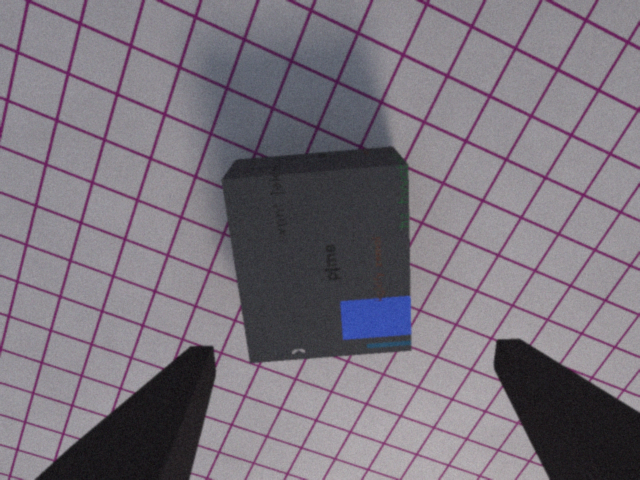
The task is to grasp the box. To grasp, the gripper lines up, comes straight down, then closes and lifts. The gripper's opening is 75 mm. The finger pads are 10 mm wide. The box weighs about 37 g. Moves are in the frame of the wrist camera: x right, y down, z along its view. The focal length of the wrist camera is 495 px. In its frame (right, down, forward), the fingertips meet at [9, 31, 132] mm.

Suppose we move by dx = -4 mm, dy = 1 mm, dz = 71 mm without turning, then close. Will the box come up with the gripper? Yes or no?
Yes

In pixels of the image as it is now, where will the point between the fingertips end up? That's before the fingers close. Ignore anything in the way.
[332, 317]

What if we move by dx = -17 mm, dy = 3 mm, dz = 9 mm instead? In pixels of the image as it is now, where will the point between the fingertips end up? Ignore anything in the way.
[294, 357]

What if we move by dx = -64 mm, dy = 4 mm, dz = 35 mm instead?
[157, 342]
